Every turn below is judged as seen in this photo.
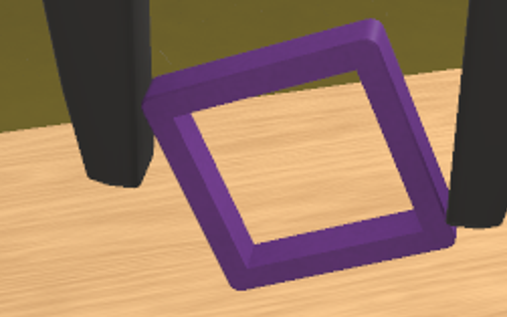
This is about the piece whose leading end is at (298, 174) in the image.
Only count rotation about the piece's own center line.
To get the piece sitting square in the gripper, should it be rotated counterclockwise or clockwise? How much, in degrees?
clockwise, 23°
